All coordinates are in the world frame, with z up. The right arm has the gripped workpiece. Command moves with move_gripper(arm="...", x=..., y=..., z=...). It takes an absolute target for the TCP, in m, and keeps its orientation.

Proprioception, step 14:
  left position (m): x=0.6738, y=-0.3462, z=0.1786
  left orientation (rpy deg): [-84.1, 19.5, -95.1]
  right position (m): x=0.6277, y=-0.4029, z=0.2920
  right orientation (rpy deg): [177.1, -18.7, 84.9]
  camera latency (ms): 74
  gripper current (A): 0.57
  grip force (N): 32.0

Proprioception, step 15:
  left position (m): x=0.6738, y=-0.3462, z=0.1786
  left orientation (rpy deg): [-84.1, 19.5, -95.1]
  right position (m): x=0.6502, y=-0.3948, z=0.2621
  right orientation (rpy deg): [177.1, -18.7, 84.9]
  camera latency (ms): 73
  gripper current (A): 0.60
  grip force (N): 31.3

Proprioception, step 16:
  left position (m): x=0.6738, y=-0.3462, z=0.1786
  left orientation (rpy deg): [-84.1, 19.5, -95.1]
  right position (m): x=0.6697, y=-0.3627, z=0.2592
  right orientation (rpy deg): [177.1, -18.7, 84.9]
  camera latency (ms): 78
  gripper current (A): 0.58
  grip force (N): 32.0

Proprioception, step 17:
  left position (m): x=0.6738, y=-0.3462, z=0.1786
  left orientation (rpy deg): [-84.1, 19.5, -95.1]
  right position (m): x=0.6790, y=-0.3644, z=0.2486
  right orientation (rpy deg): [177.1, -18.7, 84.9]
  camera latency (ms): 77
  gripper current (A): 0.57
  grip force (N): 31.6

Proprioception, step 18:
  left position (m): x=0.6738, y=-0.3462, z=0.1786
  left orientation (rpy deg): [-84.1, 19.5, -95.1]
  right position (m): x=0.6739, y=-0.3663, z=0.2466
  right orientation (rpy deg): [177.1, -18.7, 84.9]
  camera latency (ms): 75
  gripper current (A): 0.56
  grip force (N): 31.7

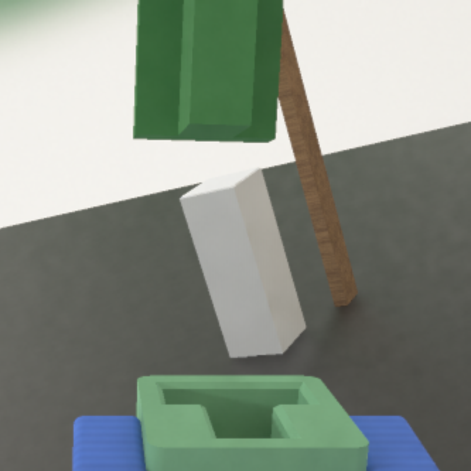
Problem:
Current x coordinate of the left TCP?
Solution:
0.6738

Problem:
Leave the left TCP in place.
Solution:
move_gripper(arm="left", x=0.6738, y=-0.3462, z=0.1786)

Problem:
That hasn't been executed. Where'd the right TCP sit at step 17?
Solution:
x=0.6790, y=-0.3644, z=0.2486
